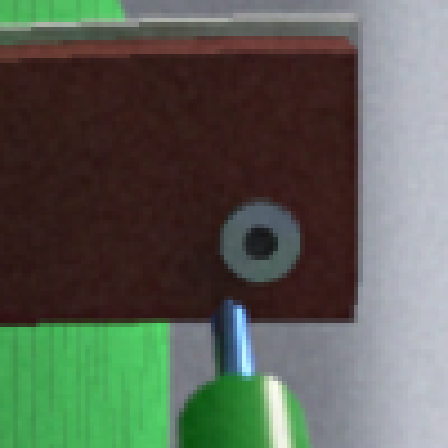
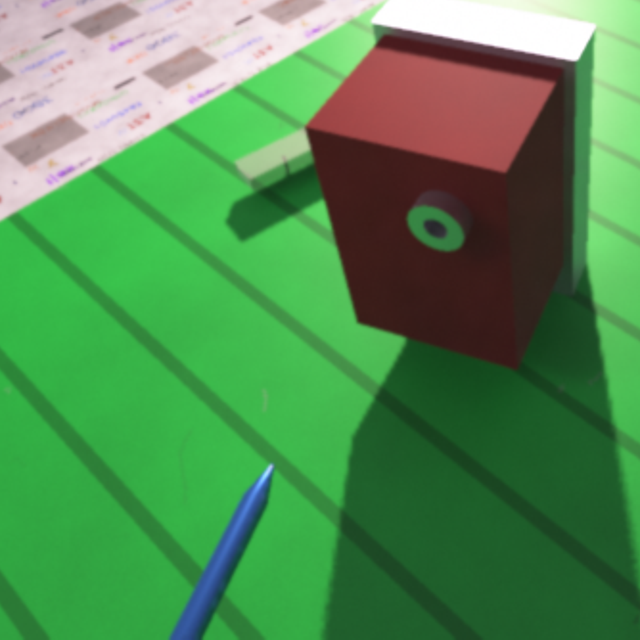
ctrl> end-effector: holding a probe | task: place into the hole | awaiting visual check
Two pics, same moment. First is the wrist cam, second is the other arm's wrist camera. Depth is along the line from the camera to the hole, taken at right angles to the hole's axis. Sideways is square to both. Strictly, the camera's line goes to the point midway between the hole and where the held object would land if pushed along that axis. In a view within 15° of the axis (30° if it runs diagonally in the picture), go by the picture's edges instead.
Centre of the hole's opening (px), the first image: [260, 243]
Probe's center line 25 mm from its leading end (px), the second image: [198, 613]
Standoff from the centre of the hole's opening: 56.5 mm

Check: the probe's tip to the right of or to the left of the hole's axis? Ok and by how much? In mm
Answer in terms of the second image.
Left, 2.9 mm

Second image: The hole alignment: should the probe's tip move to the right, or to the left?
Right
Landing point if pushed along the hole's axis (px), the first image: [235, 212]
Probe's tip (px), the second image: [272, 465]

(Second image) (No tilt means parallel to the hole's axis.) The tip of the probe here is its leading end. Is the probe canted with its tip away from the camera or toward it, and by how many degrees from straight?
Tip away from the camera, 6.8°

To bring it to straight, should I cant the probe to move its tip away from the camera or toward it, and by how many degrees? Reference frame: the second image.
Tip toward the camera, 6.8°
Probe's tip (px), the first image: [226, 301]
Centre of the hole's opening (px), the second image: [435, 228]
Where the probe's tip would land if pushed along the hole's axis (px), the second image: [415, 236]
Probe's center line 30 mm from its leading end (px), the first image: [238, 411]

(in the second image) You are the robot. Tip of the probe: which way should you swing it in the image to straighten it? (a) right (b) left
a

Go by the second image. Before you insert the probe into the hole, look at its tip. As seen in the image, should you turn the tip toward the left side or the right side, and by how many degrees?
The right side, 5.2 degrees

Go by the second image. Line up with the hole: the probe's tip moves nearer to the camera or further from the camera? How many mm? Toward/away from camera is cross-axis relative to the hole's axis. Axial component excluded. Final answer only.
Nearer, 5.9 mm

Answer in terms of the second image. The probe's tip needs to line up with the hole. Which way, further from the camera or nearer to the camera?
Nearer
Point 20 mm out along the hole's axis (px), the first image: [260, 272]

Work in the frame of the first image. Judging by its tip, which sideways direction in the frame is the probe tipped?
Left
